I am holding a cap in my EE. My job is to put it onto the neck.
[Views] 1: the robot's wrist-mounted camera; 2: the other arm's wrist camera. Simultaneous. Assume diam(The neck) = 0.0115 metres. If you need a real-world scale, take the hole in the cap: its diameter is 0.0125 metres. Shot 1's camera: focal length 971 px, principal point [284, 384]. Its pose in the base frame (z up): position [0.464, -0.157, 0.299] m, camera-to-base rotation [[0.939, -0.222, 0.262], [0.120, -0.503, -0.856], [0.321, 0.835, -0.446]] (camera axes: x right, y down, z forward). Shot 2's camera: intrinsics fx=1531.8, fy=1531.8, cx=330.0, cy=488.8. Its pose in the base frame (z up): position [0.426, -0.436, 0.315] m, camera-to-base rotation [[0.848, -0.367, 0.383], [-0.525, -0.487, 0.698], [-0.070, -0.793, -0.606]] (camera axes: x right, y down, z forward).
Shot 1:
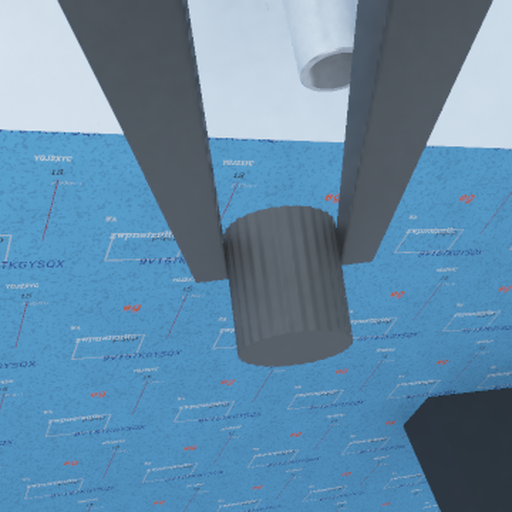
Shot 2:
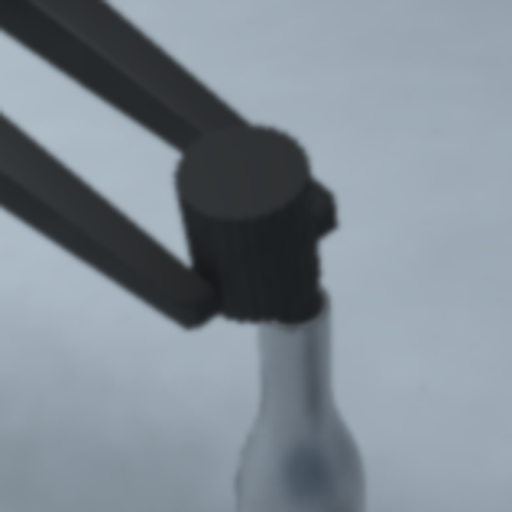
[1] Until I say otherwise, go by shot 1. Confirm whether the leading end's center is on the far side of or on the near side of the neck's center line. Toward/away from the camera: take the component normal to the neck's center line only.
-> Far side
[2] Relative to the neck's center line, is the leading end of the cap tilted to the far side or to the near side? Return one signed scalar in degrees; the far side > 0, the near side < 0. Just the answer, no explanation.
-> 1
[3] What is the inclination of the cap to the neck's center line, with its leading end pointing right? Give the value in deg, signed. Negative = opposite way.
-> 4
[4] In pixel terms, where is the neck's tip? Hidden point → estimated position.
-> [337, 71]
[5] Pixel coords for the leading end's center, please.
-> [279, 230]
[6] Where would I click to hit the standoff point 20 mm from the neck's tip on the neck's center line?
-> [366, 191]
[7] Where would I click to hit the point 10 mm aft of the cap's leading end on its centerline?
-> [287, 291]
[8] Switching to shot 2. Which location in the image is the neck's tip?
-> [293, 302]
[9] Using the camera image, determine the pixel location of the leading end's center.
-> [258, 276]
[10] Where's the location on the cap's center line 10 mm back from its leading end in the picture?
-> [250, 223]
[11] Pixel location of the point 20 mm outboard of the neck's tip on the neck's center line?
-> [288, 202]
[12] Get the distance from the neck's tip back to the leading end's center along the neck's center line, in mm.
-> 20.0 mm
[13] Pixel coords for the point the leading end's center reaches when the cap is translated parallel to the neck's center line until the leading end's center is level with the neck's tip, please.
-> [264, 375]
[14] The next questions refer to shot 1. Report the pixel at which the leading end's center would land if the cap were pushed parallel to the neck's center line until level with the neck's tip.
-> [254, 114]
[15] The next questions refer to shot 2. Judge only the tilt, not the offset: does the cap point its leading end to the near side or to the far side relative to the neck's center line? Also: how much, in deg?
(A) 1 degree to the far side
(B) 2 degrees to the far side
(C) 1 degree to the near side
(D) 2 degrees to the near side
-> B
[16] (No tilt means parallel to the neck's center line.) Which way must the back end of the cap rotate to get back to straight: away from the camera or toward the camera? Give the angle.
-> Away from the camera, 2°
